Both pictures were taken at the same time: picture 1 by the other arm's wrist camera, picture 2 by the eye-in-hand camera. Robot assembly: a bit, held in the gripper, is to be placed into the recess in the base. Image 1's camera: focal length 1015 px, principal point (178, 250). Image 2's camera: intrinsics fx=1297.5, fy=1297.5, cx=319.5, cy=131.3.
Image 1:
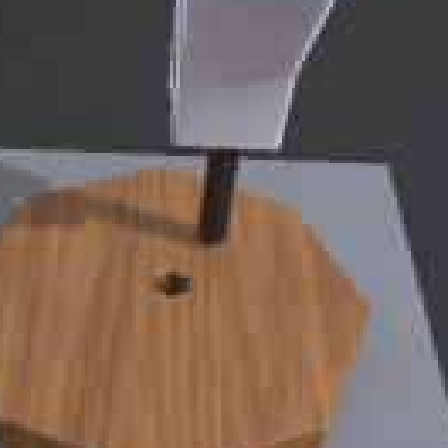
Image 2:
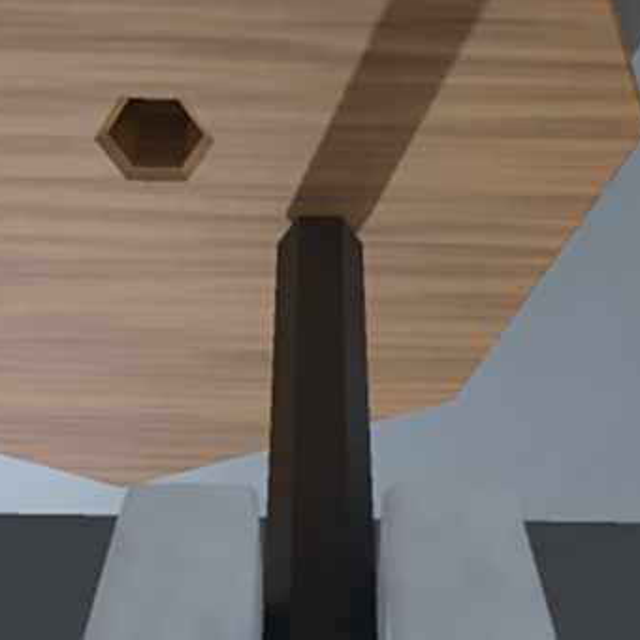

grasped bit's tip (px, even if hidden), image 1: (210, 236)
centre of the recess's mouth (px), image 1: (170, 281)
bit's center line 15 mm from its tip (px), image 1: (219, 183)
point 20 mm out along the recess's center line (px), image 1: (176, 209)
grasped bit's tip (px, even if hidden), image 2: (320, 240)
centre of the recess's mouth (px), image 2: (154, 139)
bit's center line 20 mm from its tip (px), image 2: (320, 439)
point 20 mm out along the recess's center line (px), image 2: (121, 323)
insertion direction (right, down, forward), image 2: [0.00, -0.58, 0.82]
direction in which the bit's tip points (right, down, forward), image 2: [0.00, -0.60, 0.80]
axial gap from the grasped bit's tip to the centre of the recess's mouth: 0.12 cm
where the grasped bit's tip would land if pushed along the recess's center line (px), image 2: (320, 230)
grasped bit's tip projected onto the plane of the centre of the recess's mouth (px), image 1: (210, 240)
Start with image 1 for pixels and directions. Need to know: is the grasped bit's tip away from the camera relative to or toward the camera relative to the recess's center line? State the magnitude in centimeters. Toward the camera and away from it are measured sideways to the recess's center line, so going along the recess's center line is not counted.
1.35 cm away
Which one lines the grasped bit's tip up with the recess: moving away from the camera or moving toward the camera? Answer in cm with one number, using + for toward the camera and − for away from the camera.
1.35
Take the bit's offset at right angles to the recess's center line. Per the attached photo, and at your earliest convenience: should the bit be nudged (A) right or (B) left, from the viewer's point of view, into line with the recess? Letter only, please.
B
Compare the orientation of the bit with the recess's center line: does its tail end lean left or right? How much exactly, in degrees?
1.3° right
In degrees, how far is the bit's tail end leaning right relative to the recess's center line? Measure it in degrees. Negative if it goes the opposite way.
1.3
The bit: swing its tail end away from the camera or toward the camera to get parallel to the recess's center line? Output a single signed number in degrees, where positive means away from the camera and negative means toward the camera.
-0.2
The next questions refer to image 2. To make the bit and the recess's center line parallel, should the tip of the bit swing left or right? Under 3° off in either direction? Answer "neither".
neither
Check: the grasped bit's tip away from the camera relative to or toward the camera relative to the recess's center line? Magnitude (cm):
0.77 cm away
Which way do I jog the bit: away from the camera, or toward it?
toward
